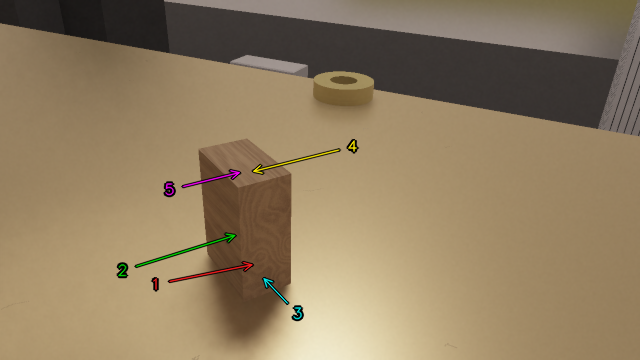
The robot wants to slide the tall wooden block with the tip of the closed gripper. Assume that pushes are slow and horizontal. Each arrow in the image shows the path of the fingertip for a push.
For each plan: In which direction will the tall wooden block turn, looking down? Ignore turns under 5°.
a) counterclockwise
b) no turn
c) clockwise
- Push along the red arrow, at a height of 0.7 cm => a
